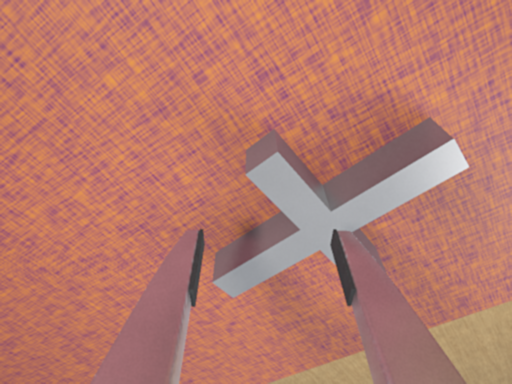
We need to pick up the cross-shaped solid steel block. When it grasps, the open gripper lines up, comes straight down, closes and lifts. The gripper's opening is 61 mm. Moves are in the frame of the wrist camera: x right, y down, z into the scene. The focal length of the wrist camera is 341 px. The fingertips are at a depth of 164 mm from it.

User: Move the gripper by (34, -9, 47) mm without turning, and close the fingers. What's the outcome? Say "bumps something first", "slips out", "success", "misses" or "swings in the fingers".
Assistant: success

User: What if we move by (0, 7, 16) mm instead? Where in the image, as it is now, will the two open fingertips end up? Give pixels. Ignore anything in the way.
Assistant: (208, 246) and (324, 246)

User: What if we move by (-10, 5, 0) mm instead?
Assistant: (184, 247) and (311, 247)

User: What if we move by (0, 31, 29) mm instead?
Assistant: (211, 285) and (320, 284)
